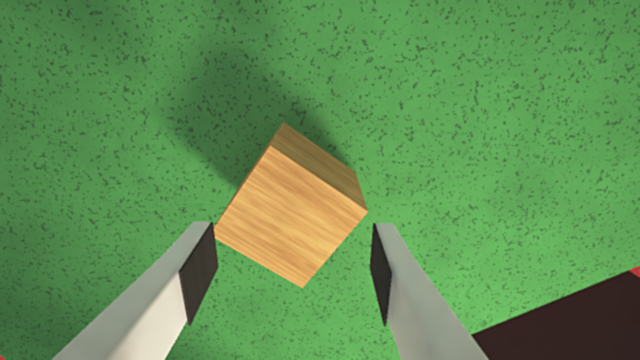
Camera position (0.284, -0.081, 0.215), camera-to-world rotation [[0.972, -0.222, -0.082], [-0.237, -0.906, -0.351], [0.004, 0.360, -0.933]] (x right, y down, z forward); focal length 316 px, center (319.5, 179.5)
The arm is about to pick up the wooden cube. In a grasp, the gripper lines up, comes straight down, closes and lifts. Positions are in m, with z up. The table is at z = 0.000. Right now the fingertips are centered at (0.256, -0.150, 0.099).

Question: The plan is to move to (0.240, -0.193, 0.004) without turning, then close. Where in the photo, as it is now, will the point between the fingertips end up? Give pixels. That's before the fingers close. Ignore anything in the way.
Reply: (296, 227)

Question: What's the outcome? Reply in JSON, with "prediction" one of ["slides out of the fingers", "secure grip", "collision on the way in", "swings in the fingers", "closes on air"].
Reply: {"prediction": "slides out of the fingers"}

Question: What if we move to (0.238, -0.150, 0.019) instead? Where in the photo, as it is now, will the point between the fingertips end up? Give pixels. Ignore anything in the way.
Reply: (276, 184)

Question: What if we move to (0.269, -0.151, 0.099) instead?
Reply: (323, 240)

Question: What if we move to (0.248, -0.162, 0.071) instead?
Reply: (287, 238)

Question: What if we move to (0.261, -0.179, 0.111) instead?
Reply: (319, 314)
